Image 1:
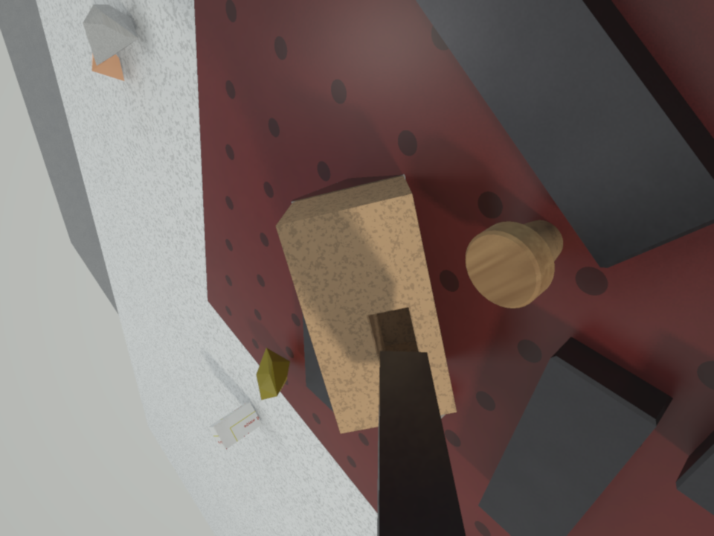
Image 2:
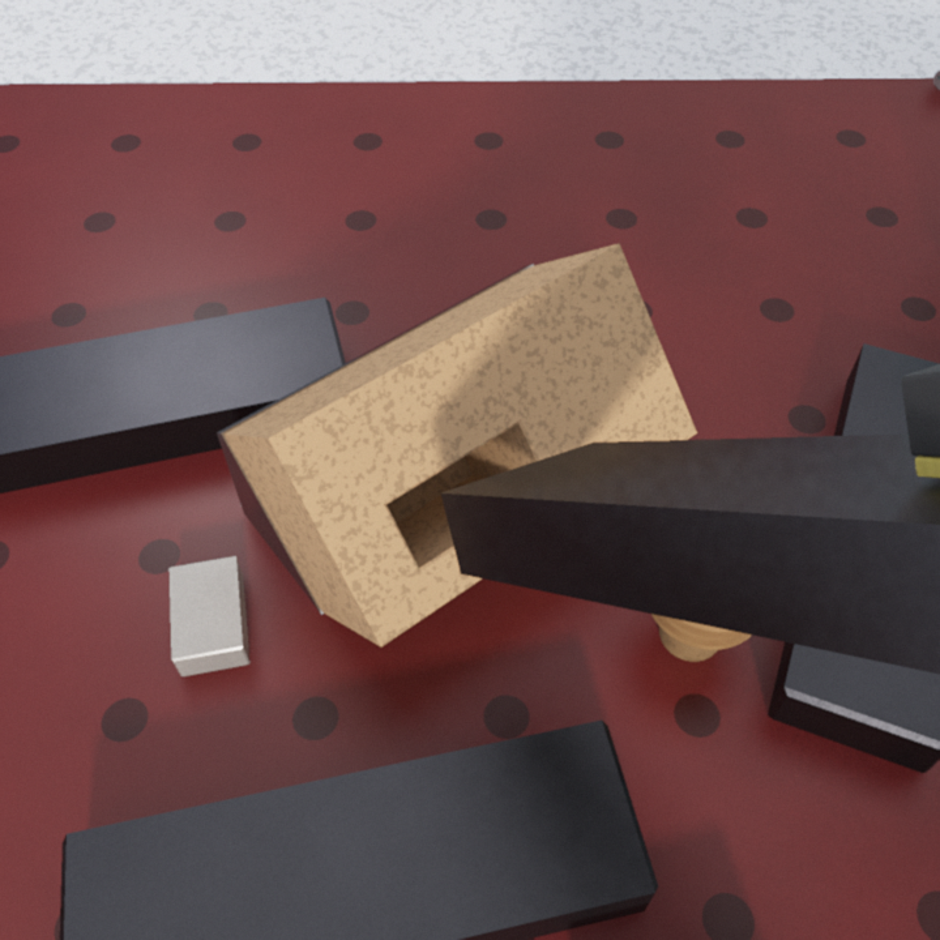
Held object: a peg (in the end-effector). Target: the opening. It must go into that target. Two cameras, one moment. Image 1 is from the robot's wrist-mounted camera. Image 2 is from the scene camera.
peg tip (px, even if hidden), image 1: (401, 397)
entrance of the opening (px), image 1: (398, 351)
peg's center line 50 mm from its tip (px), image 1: (410, 511)
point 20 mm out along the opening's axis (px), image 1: (401, 380)
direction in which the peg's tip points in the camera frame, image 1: [0.05, -0.28, 0.96]
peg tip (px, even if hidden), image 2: (526, 505)
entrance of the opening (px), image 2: (471, 494)
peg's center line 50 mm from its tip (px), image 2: (708, 519)
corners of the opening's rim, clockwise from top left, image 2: (387, 504), (520, 422), (548, 484), (420, 568)
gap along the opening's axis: 0.0274 m
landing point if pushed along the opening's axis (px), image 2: (464, 494)
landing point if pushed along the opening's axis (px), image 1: (396, 355)
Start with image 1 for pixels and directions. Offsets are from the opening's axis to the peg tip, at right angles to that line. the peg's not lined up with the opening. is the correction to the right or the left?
to the right
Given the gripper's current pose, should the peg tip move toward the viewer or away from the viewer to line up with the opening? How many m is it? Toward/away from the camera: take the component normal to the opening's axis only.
toward, 0.0016 m
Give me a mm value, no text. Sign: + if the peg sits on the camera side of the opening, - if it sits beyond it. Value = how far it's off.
-1.6
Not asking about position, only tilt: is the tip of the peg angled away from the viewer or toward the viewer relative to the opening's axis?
away
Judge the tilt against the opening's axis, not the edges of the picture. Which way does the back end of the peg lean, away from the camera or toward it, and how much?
Toward the camera, 4 degrees.
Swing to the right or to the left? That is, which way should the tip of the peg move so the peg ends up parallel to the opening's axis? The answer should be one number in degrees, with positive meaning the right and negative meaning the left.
-1
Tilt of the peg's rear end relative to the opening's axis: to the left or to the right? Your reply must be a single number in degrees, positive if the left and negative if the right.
1
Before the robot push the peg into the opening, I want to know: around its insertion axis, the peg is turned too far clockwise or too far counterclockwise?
Too far clockwise
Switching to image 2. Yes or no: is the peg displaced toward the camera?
Yes
